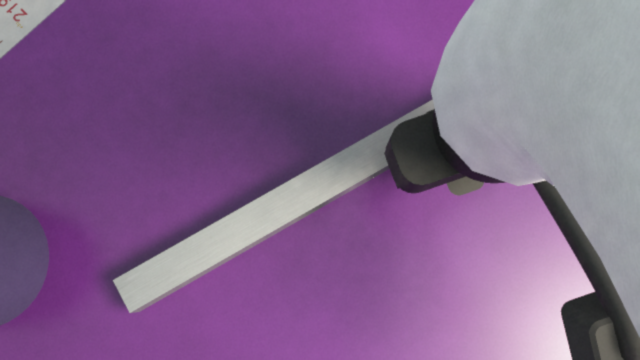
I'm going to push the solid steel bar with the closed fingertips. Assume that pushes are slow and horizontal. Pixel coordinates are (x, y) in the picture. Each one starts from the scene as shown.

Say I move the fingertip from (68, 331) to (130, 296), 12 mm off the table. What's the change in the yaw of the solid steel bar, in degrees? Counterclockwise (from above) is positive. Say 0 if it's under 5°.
0

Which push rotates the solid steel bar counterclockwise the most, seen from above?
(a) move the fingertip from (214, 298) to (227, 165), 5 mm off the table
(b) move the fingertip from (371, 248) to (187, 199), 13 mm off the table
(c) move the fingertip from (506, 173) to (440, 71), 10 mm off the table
(c)
